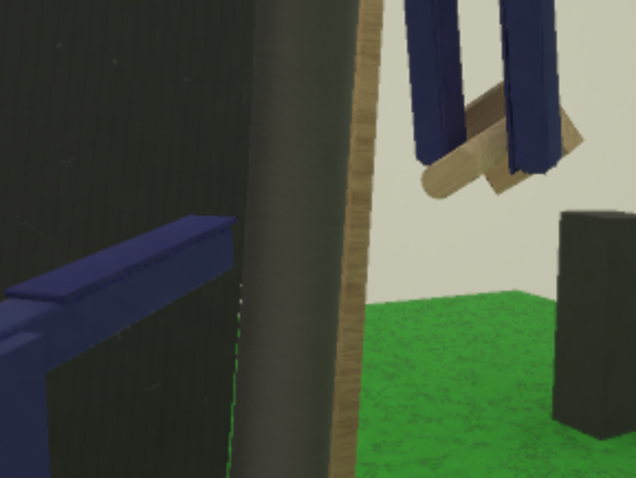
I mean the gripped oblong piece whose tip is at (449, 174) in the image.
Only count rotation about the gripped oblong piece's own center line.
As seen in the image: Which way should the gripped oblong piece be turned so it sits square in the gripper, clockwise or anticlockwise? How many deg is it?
32° clockwise

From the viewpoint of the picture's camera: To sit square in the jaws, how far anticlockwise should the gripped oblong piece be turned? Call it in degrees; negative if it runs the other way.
-32

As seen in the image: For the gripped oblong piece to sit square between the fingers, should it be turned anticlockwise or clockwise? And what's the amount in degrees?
32° clockwise
